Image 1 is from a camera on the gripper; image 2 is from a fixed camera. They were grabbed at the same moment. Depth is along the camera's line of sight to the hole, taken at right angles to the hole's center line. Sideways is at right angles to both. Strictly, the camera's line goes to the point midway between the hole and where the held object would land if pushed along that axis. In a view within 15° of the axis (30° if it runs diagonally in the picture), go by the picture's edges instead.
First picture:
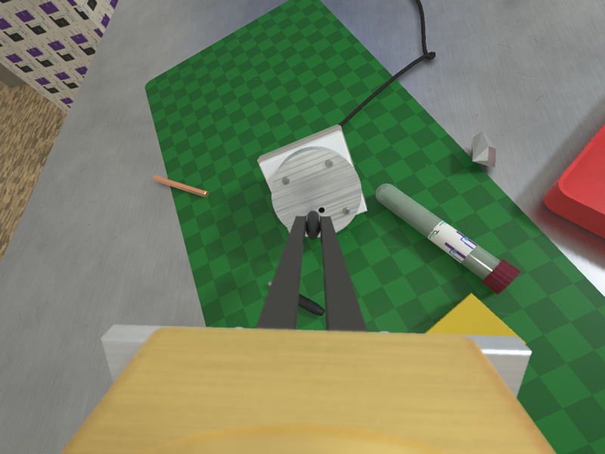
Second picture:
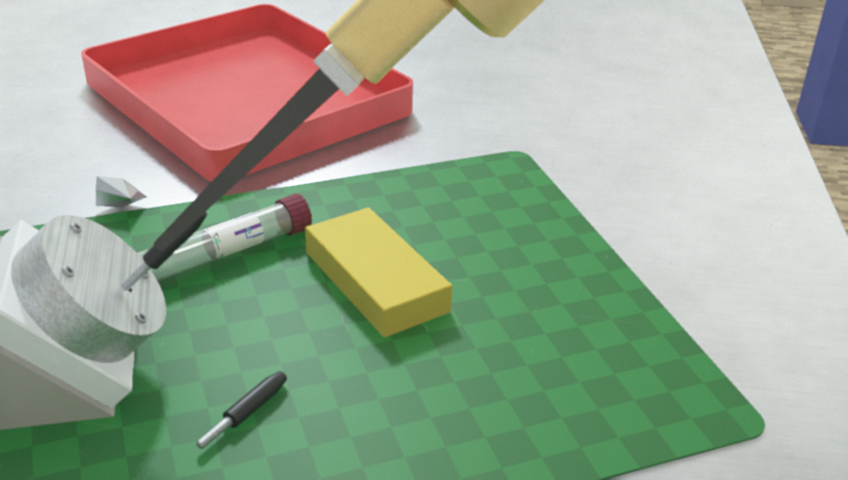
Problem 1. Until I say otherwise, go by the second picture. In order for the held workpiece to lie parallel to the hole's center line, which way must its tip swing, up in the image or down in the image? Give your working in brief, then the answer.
Tip at [124, 287]
20 mm back along its center line: [153, 258]
If it were straight, that would be at [155, 258]
The difference has a component of 1.5 px up in the image
At about 2.43 px/mm, that's 1.5 / 2.43 = 0.6 mm
Its rear end leans asin(0.6 / 20) = 2° that way, so its tip points down in the image
Answer: up
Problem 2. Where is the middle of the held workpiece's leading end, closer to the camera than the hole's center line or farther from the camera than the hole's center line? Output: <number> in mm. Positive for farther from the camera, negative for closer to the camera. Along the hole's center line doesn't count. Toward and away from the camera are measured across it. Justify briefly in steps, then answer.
The second picture: tip at [124, 287], hole at [128, 288]
The first picture: tip at [313, 209], hole at [321, 210]
Let g be the gap along the axis, d the offset away from the second picture's camera, and s the offset downward in the second picture
s ≈ -1.3 mm
In the second picture it looks -1.2 mm out along the axis: 0.87 g + 0.49 d = -1.2
In the first picture it looks -5.6 mm across the axis (right is positive): 0.96 d - 0.28 s = -5.6
Solving: g = 2.1 mm, d = -6.2 mm
Answer: -6.2
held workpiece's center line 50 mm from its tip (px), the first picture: [312, 234]
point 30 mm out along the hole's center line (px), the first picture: [325, 225]
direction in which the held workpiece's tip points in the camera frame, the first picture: [0.04, -0.34, 0.94]
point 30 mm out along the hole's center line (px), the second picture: [175, 245]
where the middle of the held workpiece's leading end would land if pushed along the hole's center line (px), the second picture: [120, 290]
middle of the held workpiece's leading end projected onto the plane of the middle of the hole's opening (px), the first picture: [313, 208]
